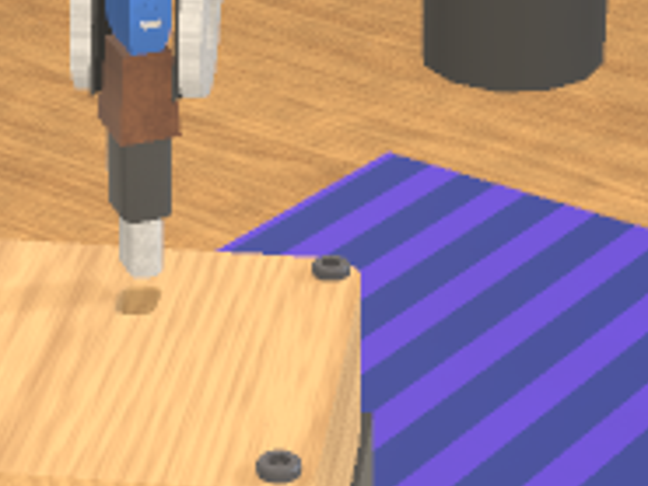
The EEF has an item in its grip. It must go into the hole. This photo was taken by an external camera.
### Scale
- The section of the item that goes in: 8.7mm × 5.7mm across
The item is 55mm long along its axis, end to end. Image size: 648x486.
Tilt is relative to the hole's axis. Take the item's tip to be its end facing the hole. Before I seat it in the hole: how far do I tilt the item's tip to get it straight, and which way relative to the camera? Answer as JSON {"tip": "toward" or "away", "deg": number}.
{"tip": "toward", "deg": 3}
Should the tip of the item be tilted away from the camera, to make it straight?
No
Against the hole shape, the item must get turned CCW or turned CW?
CW
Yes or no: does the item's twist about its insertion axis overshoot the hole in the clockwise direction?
No
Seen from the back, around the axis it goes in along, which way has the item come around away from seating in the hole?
Counterclockwise
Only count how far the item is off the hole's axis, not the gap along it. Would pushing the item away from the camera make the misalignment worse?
Yes
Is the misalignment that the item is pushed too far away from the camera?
Yes
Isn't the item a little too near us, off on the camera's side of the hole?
No
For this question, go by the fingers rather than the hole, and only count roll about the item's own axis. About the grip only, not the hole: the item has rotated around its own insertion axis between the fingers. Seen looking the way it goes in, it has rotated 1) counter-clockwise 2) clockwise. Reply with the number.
1
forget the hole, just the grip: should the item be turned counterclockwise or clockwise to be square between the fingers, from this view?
clockwise
